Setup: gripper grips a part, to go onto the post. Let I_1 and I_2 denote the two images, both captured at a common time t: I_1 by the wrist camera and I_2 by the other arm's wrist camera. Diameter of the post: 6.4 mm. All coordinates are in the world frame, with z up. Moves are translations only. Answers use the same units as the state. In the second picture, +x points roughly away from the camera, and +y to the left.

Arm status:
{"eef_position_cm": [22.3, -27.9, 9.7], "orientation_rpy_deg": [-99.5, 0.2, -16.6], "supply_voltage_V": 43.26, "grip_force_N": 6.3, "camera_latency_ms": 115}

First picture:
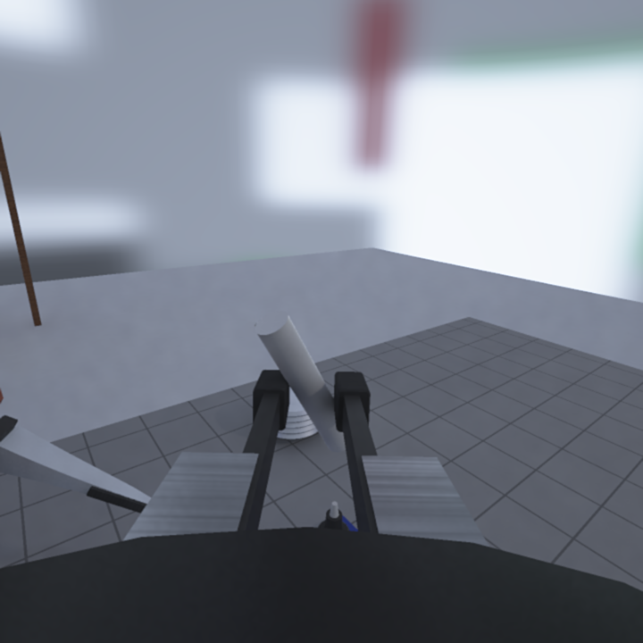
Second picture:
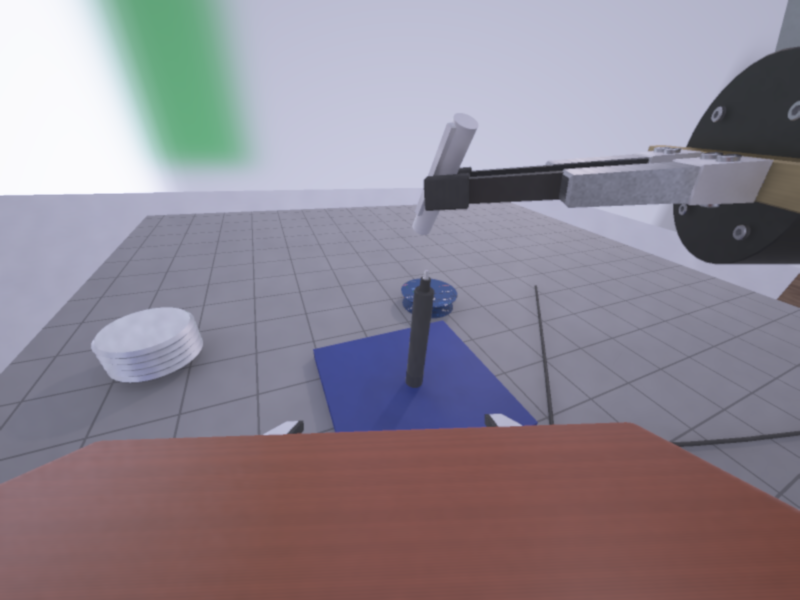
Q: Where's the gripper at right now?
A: [22.3, -27.9, 9.7]
